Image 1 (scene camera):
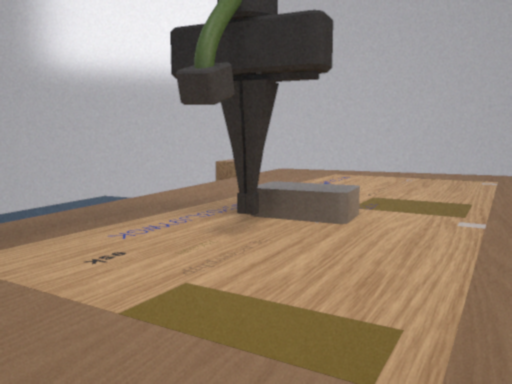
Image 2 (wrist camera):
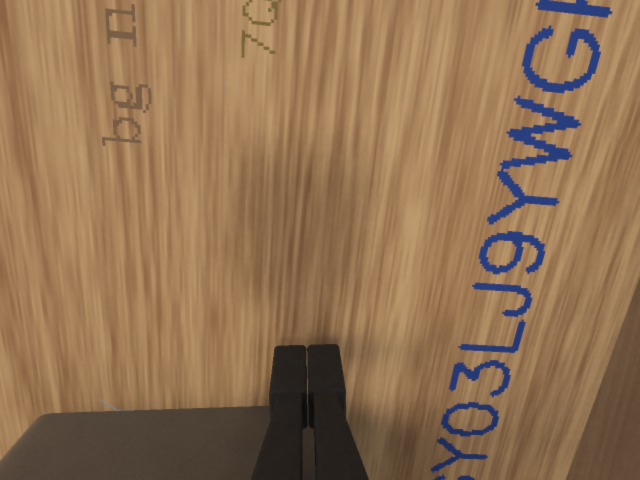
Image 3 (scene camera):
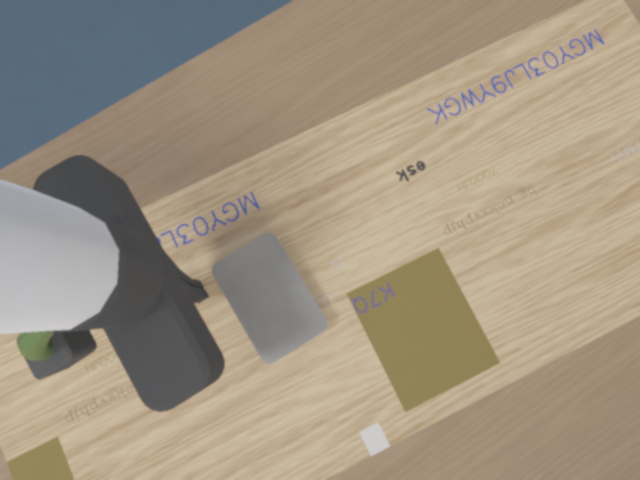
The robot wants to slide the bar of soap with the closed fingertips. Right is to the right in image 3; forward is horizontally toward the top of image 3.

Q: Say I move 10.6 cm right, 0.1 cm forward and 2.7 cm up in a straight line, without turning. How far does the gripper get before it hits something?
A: About 1.8 cm
